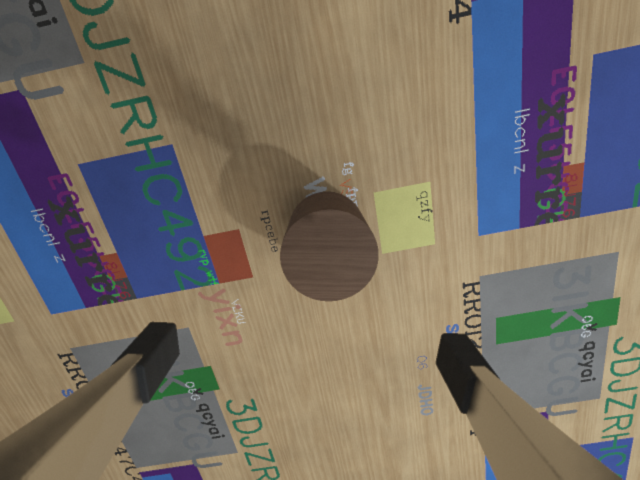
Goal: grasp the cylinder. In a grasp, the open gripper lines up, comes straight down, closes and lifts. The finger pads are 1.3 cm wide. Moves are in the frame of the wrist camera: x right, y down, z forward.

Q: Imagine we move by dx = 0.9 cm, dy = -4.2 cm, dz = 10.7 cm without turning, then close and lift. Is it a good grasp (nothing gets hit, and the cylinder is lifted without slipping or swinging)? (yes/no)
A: yes

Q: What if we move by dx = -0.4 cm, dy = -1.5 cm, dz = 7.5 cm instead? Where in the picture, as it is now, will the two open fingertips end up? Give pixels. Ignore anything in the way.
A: (228, 276) and (386, 282)

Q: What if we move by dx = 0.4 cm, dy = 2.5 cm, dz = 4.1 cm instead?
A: (223, 361) and (415, 368)
